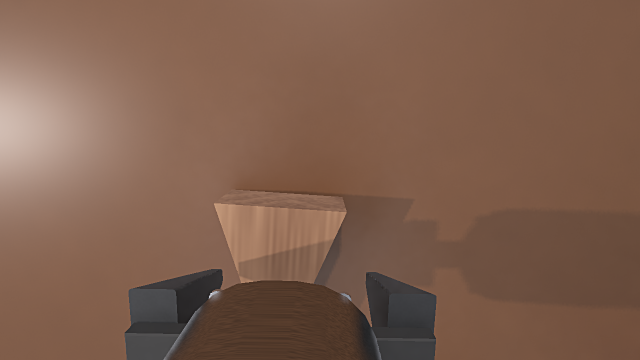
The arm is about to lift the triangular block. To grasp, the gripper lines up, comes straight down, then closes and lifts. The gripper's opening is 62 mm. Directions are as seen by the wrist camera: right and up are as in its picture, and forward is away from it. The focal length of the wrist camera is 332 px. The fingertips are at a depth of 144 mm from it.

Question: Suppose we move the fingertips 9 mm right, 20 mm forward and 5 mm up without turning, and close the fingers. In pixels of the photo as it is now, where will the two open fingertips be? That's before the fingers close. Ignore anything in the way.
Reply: [252, 254] and [377, 256]

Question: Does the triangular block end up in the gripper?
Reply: No.

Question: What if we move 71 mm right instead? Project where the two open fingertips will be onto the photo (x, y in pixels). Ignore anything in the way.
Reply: [386, 275] and [529, 278]

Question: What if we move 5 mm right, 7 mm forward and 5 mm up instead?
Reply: [238, 259] and [374, 262]

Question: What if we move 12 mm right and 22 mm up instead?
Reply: [250, 224] and [393, 227]

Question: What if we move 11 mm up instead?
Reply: [222, 251] and [365, 253]

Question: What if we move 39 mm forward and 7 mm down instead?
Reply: [244, 268] and [356, 270]

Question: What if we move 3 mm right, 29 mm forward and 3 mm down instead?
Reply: [244, 265] and [363, 267]

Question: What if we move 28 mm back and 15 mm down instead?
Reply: [199, 342] and [376, 346]
